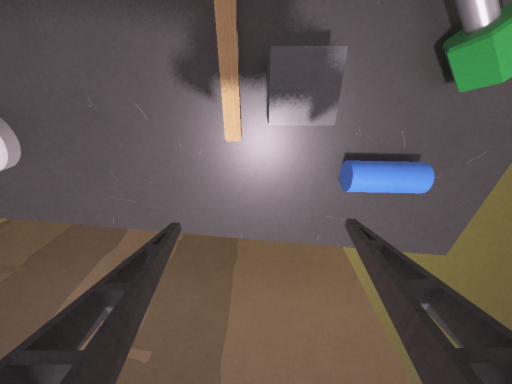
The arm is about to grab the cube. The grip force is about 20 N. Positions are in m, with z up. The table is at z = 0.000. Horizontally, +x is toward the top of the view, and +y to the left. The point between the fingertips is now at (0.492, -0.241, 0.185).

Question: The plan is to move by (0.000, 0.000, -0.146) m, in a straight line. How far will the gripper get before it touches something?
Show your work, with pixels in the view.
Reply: Path of the gripper's tip: (262, 224) to (260, 147)
Height above the table: 0.185 m to 0.039 m
Nothing is in the way.
Answer: All the way
